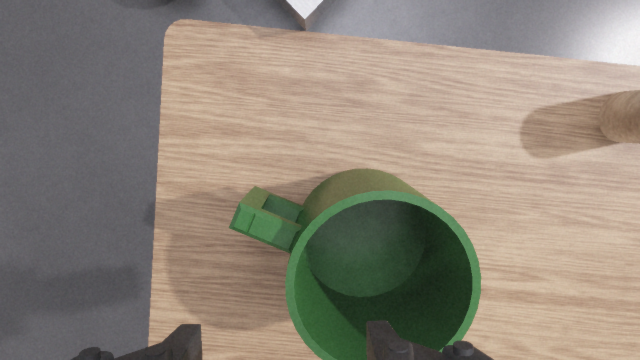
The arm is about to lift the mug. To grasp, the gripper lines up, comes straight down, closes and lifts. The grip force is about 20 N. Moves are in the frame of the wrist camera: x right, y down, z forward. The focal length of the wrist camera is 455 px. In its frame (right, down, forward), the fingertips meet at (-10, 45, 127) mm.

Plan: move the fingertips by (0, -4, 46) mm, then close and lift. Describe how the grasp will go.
The fingers miss it, and close on air.
